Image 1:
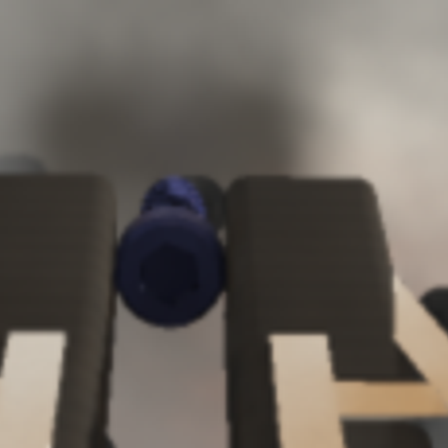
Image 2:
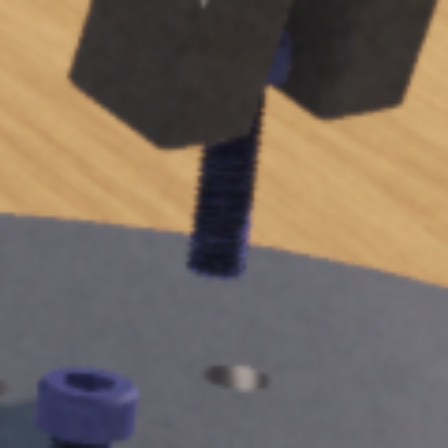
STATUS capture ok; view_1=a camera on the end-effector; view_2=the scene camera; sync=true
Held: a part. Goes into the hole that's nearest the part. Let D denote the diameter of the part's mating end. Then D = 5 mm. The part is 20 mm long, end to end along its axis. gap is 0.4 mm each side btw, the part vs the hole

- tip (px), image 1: (172, 207)
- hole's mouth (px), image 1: (194, 208)
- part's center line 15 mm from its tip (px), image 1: (170, 254)
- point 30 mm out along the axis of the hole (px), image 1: (197, 307)
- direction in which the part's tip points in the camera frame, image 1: [0.00, -0.04, 1.00]
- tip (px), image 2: (215, 270)
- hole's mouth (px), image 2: (236, 377)
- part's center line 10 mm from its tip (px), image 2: (229, 152)
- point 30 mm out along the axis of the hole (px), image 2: (281, 24)
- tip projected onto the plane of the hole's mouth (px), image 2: (202, 373)
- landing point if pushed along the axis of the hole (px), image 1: (173, 183)

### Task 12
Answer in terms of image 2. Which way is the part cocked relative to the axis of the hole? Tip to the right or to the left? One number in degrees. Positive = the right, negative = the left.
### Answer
0
